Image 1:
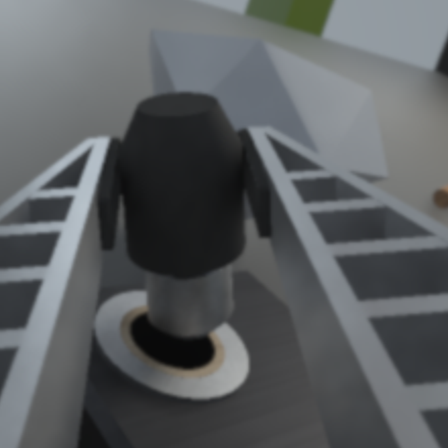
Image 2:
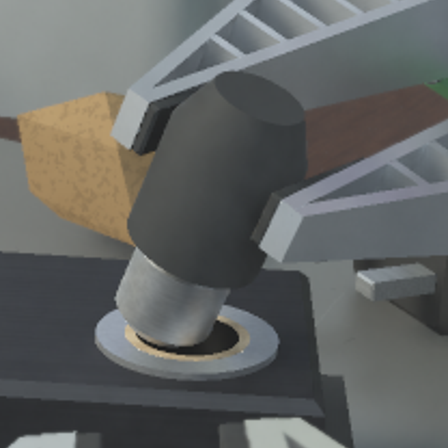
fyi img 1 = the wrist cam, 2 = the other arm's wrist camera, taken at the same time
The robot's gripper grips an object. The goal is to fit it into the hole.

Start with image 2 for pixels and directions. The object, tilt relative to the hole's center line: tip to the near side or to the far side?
Far side

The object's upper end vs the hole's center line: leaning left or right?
Right

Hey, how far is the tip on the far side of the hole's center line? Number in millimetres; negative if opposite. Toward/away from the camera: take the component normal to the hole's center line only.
-1

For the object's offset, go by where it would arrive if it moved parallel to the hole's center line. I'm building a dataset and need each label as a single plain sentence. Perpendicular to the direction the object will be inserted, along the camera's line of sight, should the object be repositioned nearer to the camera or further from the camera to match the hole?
It should be repositioned further from the camera.
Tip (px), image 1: (191, 319)
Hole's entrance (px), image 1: (172, 338)
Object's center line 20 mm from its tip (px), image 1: (184, 209)
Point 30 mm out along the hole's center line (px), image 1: (230, 171)
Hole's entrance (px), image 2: (187, 334)
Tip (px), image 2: (158, 324)
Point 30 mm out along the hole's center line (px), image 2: (200, 129)
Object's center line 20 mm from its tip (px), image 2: (209, 209)
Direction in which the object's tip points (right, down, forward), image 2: [-0.37, 0.79, 0.49]
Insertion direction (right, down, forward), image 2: [-0.07, 0.94, 0.35]
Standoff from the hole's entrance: 2 mm
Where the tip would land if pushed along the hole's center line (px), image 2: (157, 336)
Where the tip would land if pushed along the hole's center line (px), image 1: (187, 329)
